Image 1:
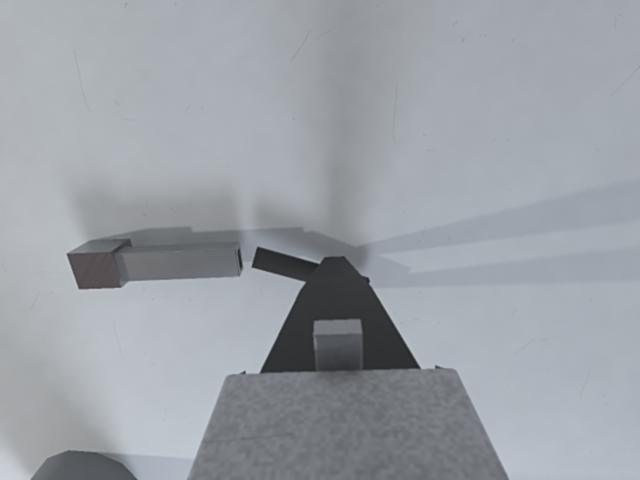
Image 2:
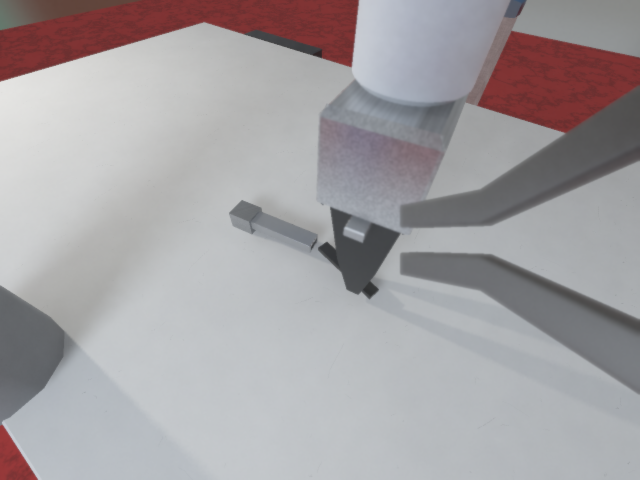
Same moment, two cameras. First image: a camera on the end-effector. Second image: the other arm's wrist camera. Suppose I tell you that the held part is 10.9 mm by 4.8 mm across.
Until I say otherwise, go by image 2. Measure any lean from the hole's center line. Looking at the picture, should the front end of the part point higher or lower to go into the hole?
lower

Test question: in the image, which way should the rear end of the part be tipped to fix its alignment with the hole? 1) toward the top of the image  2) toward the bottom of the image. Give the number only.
1

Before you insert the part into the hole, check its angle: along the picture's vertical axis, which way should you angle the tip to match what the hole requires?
Down

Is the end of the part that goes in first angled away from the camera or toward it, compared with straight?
away
